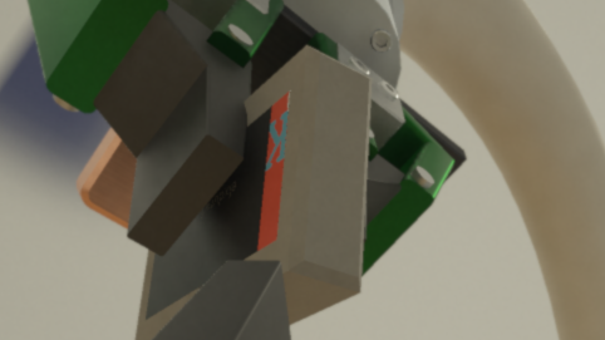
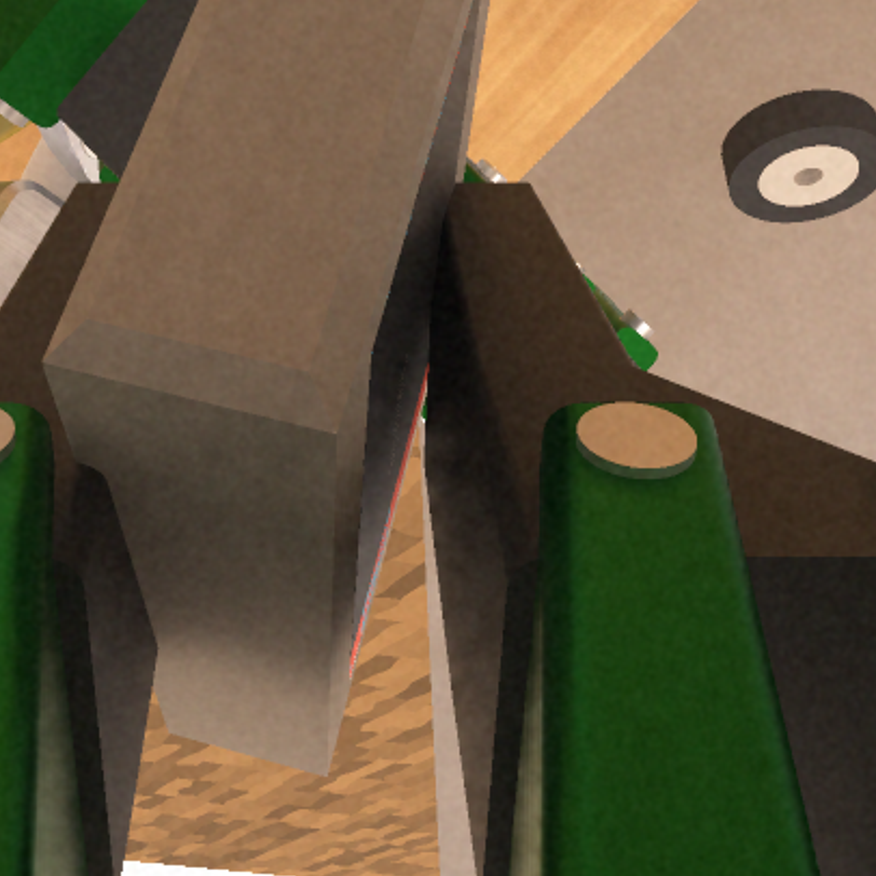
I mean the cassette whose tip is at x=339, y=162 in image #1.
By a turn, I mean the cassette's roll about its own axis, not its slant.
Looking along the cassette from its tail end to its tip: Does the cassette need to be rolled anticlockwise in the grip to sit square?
Yes
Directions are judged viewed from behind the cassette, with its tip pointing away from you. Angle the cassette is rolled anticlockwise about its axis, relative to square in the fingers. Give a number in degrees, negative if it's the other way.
-15
